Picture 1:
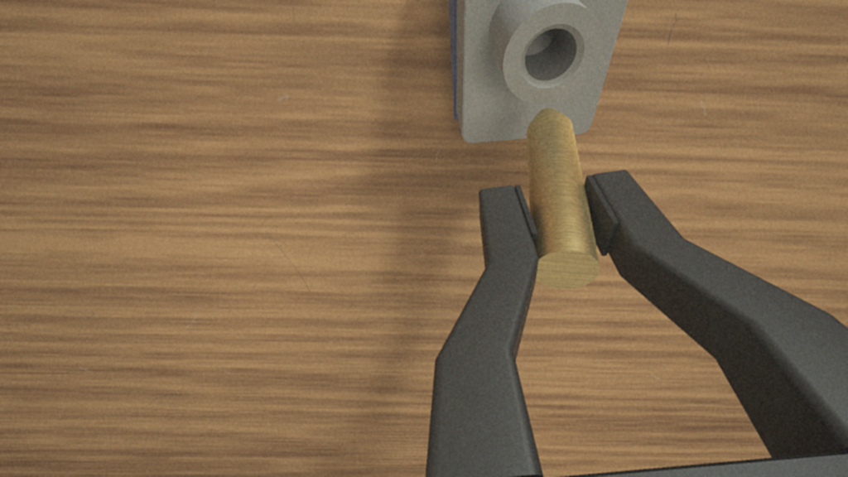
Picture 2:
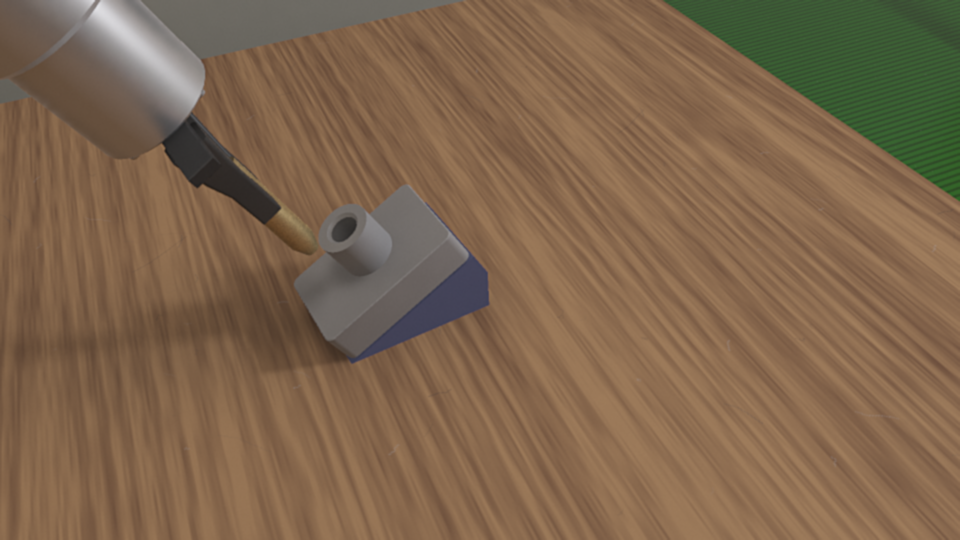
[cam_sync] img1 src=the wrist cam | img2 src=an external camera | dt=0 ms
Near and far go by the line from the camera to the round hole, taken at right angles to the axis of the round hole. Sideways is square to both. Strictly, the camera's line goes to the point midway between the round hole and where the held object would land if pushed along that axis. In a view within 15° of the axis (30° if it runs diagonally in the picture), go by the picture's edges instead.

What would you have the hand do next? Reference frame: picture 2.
Swing the held cylinder's rear end 12.1° toward the viewer, pivoting on its leading end. Shift the held cylinder 19.3 mm toward the top of the picture and 1.7 mm toward the viewer. Then slide it straight in.
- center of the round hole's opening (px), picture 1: (552, 58)
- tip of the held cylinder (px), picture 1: (547, 118)
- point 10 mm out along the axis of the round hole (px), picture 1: (561, 71)
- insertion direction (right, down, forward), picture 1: [-0.05, -0.72, 0.69]
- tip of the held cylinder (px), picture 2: (312, 249)
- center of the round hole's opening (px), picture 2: (342, 227)
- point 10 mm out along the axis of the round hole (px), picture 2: (331, 217)
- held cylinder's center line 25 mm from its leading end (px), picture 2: (280, 220)
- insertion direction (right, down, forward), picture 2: [0.44, 0.50, 0.75]
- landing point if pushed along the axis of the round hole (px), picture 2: (316, 252)
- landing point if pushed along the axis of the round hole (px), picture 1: (545, 113)
